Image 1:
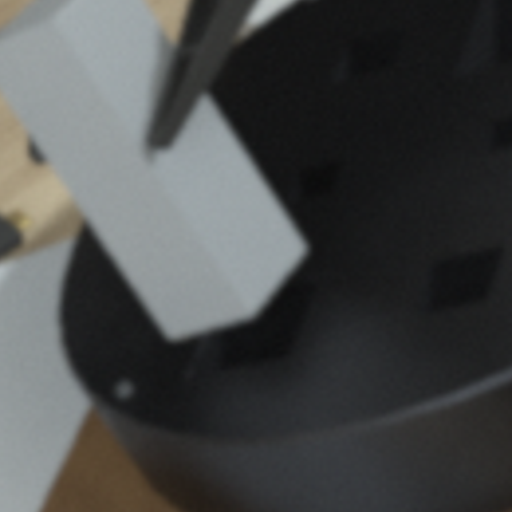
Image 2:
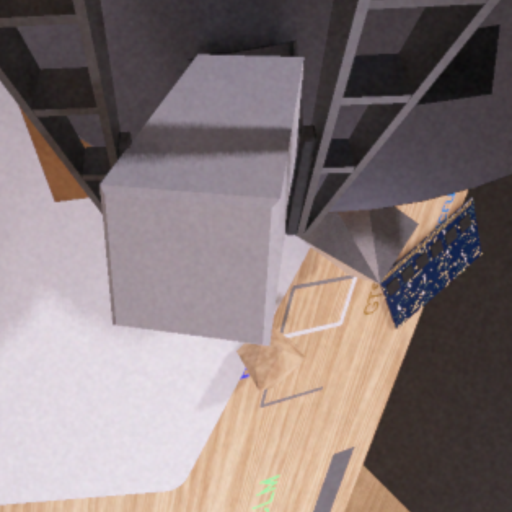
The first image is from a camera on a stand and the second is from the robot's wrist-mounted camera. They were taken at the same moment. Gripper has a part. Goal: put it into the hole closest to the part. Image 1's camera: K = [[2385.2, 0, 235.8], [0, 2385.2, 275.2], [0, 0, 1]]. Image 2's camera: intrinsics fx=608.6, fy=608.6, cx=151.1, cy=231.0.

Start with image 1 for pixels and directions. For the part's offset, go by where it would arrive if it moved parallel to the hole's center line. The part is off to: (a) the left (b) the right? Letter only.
b
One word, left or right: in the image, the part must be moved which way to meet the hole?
left
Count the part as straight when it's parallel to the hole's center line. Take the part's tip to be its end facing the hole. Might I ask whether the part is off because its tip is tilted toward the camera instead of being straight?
Yes
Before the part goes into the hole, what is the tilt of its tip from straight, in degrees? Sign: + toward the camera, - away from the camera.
+11.4°
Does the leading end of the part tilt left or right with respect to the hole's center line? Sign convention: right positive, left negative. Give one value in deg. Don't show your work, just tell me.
0.8
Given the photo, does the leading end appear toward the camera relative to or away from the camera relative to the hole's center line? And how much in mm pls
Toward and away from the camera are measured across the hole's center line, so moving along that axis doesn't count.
away, 1.5 mm
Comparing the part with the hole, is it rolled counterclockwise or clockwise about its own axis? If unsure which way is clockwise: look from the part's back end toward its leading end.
clockwise
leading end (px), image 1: (240, 297)
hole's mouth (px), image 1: (253, 325)
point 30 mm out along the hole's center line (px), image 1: (198, 240)
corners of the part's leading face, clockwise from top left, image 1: (228, 277), (303, 255), (252, 317), (177, 338)
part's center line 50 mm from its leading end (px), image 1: (136, 142)
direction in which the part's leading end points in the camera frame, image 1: [0.53, 0.79, 0.30]
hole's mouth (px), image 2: (247, 99)
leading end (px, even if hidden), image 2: (248, 105)
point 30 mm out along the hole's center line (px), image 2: (251, 146)
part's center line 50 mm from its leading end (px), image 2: (222, 173)
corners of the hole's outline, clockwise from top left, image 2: (191, 61), (293, 43), (301, 135), (207, 148)
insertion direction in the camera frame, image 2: [0.10, -0.61, 0.79]
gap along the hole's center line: 8.5 mm
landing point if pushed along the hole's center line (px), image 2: (247, 93)
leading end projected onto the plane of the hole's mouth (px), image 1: (255, 320)
